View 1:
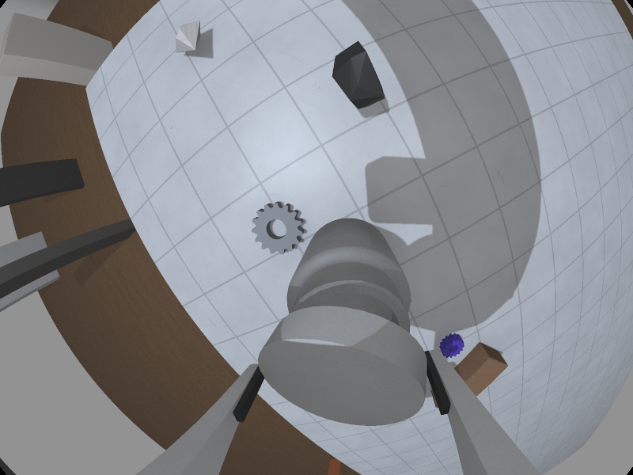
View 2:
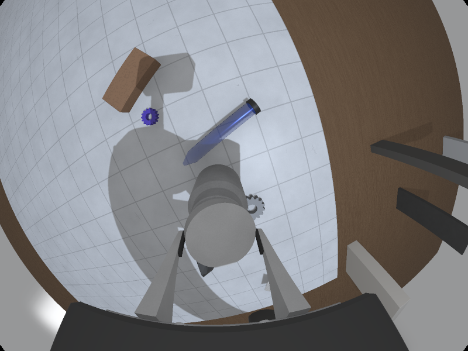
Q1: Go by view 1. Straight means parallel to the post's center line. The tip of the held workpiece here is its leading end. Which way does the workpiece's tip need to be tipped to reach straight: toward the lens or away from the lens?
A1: Away from the lens, by 11°.
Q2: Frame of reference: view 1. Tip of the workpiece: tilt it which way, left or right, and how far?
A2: 14° to the left
